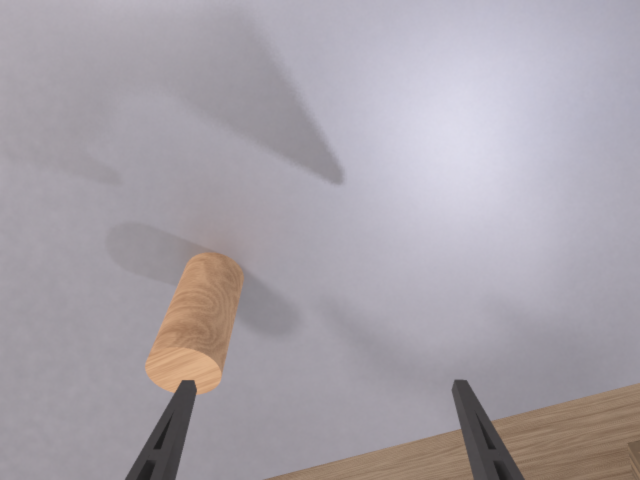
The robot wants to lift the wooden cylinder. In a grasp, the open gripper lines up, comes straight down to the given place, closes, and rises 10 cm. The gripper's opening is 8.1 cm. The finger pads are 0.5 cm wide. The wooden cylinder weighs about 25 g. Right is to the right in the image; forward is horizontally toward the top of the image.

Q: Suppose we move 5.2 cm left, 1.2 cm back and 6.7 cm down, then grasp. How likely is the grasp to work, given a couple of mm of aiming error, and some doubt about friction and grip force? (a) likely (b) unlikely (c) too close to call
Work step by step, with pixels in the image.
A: Open fingertips: (121, 277) and (297, 276)
Their height above the table: 1.8 cm
Way in: clear.
The fingers overlap it by 4.1 cm from their tips.
They meet a corner or a slope.
That's too steep for friction to hold.
Answer: b

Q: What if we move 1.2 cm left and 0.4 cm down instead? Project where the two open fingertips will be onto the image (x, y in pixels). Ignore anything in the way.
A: (161, 374) and (411, 374)

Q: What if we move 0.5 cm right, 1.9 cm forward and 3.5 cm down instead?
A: (224, 269) and (452, 269)

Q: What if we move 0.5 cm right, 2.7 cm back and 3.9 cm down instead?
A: (240, 345) and (430, 345)

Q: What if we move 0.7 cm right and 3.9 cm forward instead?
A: (197, 292) and (507, 292)

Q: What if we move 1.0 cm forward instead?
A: (190, 365) and (458, 365)

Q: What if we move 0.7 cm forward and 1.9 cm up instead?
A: (174, 428) and (474, 429)

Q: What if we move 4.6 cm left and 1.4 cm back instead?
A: (66, 411) and (307, 411)

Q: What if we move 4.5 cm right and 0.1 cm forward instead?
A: (338, 384) and (597, 384)
